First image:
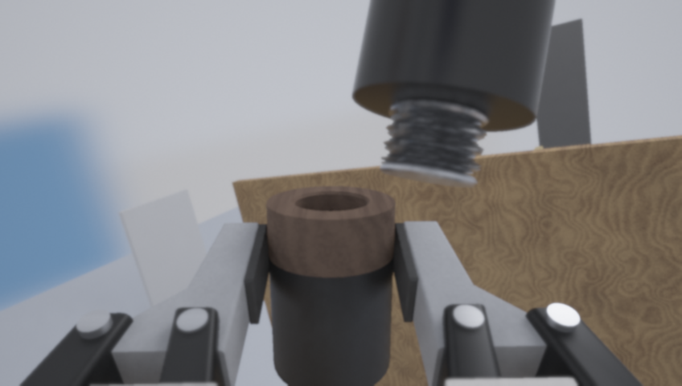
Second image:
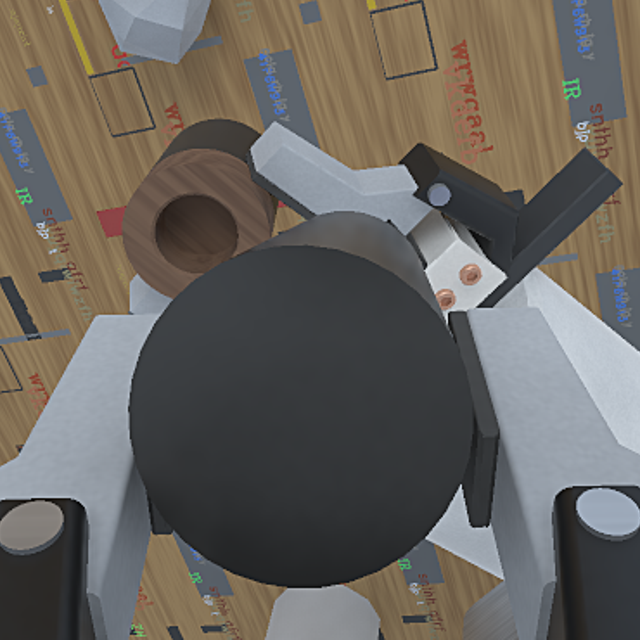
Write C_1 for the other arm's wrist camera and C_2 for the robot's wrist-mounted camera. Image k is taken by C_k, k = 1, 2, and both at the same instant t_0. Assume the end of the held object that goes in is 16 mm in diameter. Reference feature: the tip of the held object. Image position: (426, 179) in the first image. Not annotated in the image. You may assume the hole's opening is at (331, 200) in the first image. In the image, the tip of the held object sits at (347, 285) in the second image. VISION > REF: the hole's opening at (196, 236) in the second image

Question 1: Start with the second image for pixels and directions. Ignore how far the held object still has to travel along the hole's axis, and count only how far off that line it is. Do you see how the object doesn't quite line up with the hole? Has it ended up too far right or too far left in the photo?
It's ended up too far right.

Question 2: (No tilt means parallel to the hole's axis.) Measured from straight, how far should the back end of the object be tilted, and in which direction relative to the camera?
16°, away from the camera

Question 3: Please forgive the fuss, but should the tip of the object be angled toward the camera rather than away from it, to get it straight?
Yes

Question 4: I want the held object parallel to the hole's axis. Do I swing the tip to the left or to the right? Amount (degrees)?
Left, 6°

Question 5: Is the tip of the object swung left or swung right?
It's swung right.

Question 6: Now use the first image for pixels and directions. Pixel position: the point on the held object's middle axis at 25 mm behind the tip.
(454, 26)

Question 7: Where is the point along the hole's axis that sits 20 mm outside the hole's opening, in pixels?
(330, 110)

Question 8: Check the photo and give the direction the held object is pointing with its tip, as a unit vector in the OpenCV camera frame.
[-0.18, 0.98, -0.01]

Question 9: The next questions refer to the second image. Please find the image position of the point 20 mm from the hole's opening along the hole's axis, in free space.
(178, 275)

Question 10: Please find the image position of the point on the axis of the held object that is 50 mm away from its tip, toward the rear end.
(332, 326)

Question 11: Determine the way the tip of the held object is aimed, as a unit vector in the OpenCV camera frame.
[0.05, -0.04, 1.00]

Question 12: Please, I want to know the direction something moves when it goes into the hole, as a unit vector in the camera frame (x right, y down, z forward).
[0.00, -0.33, 0.94]

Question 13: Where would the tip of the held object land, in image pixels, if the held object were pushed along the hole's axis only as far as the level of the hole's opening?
(346, 265)

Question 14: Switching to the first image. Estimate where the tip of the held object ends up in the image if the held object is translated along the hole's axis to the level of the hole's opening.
(423, 239)

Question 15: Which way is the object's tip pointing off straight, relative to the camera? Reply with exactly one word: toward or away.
toward

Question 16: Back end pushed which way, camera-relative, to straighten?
Toward the camera.
